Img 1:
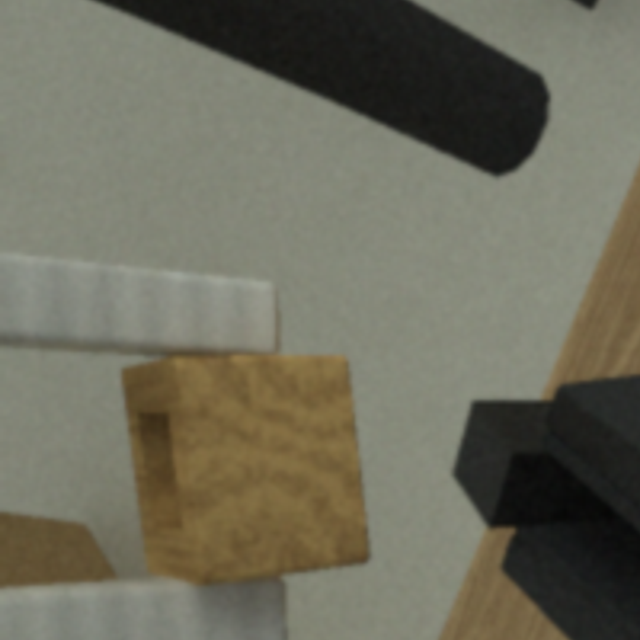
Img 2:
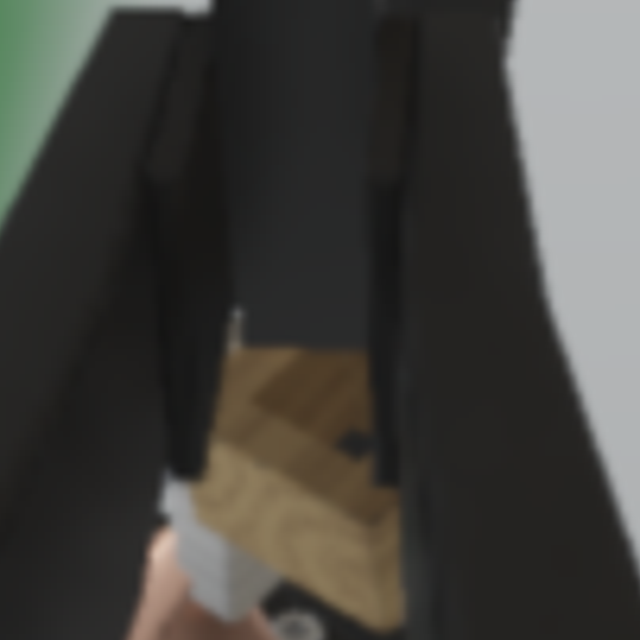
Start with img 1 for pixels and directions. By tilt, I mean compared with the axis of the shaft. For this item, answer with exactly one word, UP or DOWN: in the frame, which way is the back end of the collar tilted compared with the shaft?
DOWN

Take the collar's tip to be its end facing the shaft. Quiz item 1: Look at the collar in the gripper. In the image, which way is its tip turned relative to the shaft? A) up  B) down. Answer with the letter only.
A

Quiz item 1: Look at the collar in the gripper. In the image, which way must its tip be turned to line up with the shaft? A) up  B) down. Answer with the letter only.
B

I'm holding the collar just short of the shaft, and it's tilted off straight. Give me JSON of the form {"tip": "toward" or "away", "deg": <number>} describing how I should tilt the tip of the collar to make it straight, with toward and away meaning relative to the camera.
{"tip": "away", "deg": 2}

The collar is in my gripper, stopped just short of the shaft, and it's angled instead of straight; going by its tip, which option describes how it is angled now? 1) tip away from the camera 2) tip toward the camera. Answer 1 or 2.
2

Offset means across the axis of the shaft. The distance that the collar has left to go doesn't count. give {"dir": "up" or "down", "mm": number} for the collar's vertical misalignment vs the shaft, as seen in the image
{"dir": "up", "mm": 0.8}

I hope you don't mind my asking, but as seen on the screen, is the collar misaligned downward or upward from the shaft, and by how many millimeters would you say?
Upward, 0.8 mm

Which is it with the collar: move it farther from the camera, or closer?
Move it closer to the camera, 3.5 mm.
